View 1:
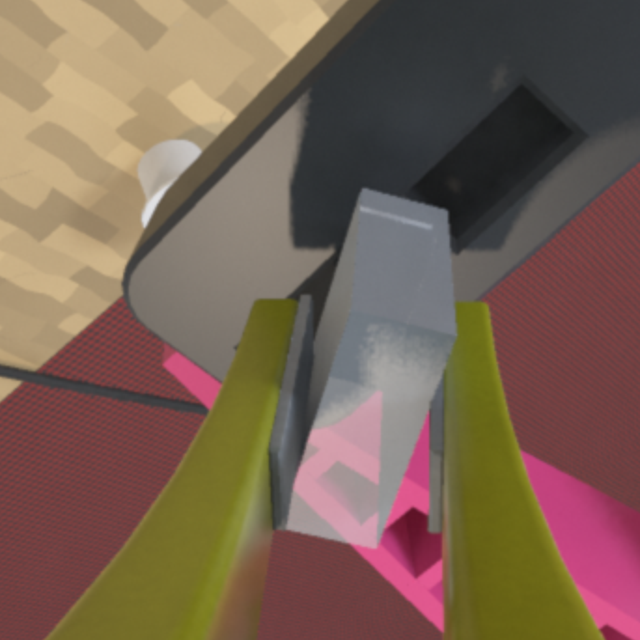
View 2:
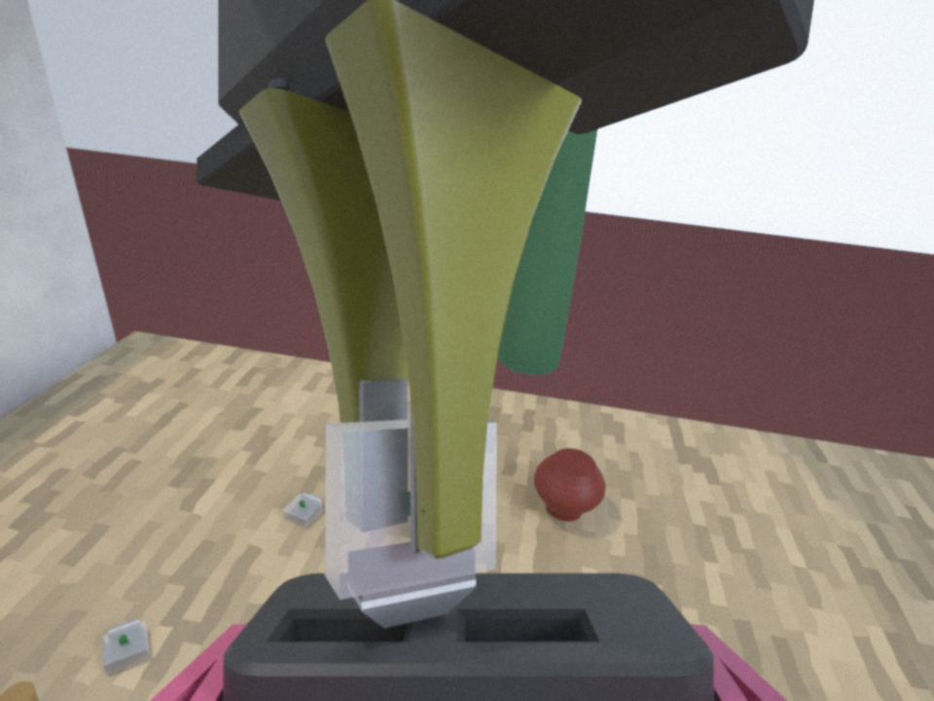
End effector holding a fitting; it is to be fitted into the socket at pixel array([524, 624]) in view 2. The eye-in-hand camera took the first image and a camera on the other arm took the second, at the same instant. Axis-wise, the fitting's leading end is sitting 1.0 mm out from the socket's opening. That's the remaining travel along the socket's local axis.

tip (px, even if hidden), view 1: [374, 266]
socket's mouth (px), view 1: [488, 168]
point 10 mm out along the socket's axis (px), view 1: [495, 214]
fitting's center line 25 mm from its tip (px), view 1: [365, 422]
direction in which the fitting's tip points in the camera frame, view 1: [-0.02, -0.41, 0.91]
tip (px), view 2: [411, 614]
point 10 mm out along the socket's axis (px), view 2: [524, 551]
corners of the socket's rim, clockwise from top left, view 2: [464, 612], [579, 612], [590, 638], [464, 638]
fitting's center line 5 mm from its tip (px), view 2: [411, 578]
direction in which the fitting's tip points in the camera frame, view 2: [-0.01, 1.00, 0.00]
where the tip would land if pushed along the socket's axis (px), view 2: [411, 621]
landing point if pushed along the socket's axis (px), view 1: [374, 261]

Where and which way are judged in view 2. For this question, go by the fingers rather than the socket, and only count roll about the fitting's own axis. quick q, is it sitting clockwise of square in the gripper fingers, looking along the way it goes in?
yes

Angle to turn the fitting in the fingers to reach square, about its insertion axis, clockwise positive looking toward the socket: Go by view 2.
-16°

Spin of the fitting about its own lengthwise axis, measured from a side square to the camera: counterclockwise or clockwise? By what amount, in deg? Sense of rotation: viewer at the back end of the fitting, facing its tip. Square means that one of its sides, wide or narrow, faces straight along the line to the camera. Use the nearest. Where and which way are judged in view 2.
counterclockwise, 21 deg

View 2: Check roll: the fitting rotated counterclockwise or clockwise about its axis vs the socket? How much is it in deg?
counterclockwise, 27 deg

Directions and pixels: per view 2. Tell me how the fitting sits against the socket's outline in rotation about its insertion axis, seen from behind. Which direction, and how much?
Counterclockwise, 27 degrees

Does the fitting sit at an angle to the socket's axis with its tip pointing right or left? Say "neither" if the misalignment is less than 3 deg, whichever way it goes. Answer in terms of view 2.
neither

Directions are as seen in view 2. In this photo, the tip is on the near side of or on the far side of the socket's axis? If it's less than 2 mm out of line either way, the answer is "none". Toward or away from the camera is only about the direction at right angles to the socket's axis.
none

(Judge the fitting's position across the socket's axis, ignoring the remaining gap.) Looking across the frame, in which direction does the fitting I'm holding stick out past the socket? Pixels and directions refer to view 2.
To the left.

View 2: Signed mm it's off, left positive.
16 mm
